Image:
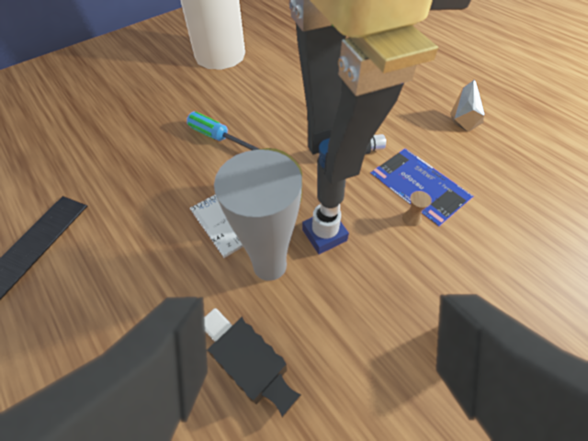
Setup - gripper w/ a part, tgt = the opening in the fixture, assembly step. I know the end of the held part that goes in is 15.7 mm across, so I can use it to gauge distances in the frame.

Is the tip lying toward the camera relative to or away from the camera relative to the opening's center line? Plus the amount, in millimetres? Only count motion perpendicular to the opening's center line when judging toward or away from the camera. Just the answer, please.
Away, 1 mm
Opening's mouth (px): (327, 214)
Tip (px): (329, 209)
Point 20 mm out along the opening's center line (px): (328, 199)
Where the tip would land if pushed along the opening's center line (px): (329, 213)
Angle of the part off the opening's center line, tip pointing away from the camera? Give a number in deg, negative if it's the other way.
-1.7
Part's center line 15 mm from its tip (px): (330, 197)
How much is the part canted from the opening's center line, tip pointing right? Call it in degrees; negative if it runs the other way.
2.7
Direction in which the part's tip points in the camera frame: [0.05, 0.60, 0.80]
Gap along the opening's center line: 6 mm
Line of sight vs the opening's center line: 35.8°
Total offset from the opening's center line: 2 mm
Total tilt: 3.2°
